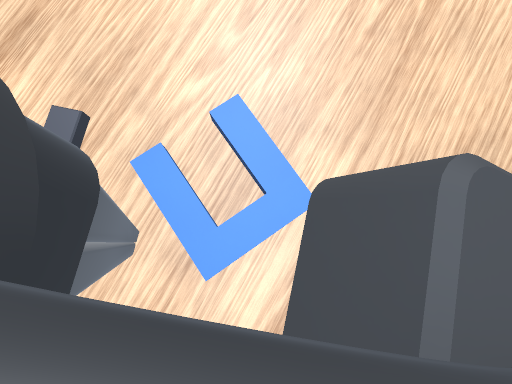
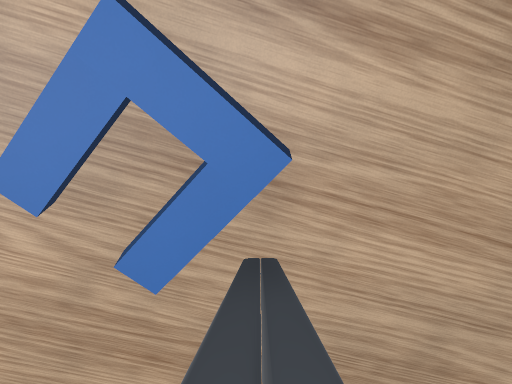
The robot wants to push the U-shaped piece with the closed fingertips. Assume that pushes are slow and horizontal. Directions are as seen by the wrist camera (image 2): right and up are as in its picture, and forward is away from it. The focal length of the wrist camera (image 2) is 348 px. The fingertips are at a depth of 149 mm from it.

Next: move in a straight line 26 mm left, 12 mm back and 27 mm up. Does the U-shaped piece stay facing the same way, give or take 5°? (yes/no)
yes

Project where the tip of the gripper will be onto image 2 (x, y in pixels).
(193, 200)

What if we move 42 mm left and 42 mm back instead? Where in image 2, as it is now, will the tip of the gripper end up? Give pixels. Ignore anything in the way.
(125, 289)
